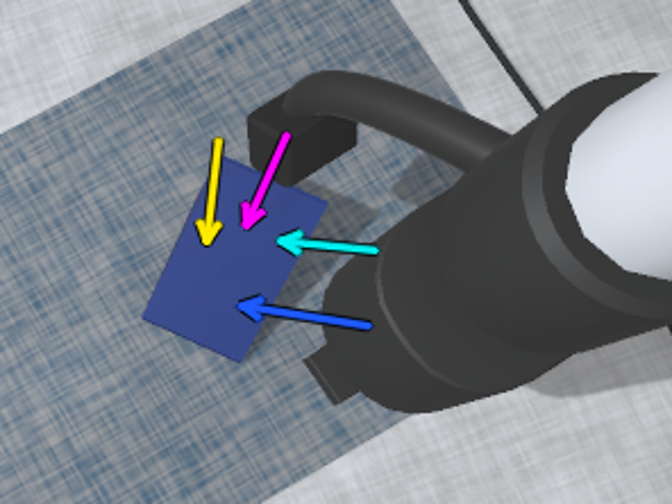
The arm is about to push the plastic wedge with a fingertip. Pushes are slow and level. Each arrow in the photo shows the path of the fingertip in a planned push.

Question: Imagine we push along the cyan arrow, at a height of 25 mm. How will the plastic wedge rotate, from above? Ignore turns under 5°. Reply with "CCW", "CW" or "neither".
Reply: neither
